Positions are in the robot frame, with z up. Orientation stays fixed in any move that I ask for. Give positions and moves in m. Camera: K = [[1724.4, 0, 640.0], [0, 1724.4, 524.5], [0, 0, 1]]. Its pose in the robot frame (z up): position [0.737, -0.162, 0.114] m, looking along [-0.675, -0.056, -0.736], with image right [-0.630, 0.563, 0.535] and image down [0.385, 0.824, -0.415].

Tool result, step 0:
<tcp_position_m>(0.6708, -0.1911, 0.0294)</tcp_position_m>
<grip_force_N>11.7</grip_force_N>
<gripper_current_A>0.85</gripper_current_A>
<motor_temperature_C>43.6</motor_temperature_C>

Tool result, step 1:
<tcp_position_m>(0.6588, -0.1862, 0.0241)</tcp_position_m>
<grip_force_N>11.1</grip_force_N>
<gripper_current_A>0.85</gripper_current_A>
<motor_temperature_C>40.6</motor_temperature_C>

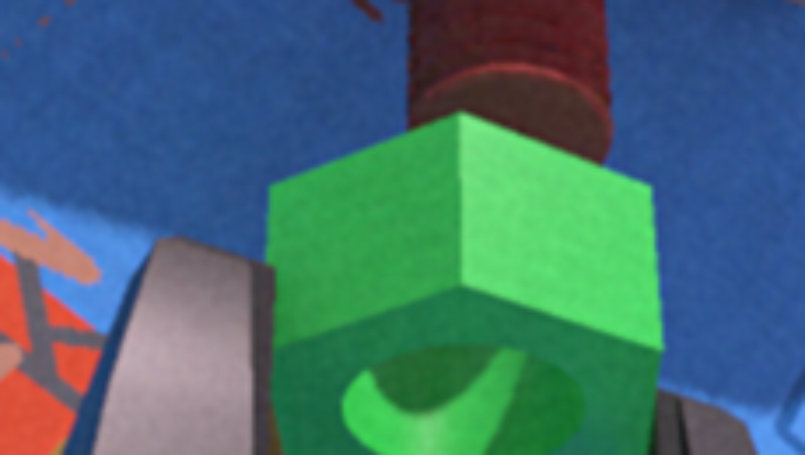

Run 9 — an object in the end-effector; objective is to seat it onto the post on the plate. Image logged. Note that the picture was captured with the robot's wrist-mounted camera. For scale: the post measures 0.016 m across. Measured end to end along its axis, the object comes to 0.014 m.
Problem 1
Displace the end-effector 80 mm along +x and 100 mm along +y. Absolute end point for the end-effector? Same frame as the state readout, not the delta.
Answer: (0.7388, -0.0862, 0.0241)

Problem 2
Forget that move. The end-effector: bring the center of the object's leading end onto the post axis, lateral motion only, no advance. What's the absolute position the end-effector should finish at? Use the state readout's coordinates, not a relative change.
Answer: (0.6561, -0.1840, 0.0250)

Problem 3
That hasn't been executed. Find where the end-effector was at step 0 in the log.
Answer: (0.6708, -0.1911, 0.0294)
